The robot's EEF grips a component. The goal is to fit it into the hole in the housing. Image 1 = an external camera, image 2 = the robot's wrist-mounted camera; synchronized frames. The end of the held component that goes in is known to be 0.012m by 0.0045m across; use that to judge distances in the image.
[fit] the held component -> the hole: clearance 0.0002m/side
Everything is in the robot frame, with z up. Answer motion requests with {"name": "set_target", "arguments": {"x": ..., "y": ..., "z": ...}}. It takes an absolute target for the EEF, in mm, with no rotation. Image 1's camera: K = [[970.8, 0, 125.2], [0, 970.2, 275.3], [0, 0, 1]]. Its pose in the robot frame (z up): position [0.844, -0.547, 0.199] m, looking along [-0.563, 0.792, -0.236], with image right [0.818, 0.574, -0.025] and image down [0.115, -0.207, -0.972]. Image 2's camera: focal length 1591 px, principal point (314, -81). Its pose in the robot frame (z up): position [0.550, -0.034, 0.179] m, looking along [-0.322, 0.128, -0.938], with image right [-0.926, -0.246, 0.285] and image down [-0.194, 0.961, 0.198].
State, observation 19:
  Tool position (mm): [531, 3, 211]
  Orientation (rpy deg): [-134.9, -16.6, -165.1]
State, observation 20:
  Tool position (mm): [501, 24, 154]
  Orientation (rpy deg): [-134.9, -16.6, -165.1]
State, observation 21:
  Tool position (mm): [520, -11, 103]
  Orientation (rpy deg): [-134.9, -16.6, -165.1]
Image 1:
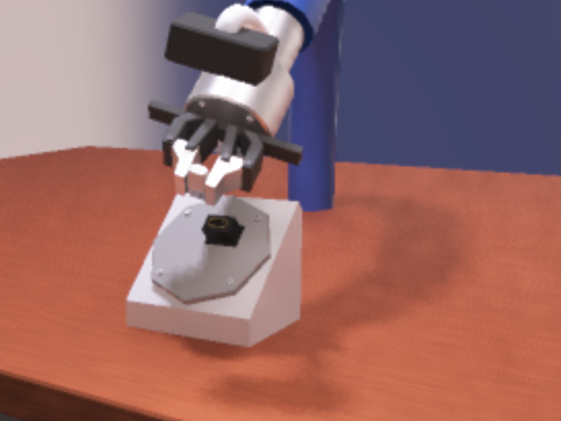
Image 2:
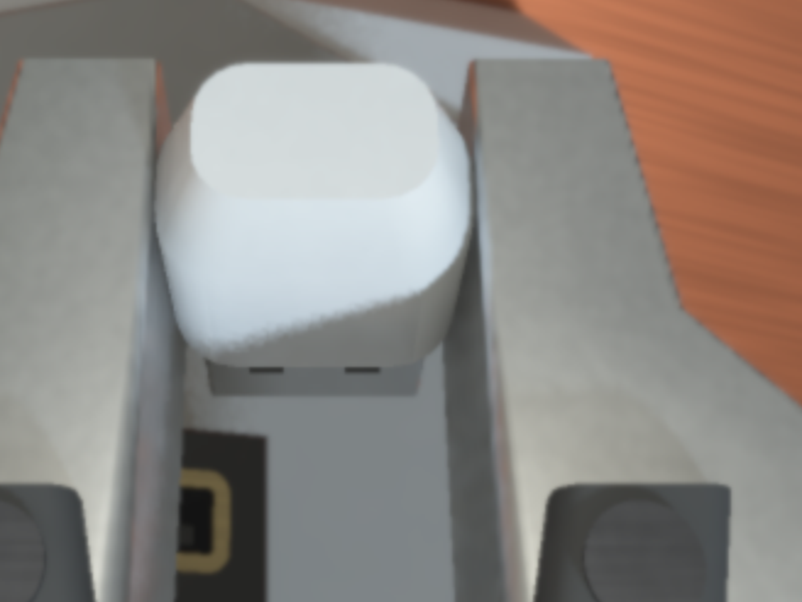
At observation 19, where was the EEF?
[531, 3, 211]

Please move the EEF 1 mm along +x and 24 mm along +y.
{"name": "set_target", "arguments": {"x": 521, "y": 13, "z": 103}}
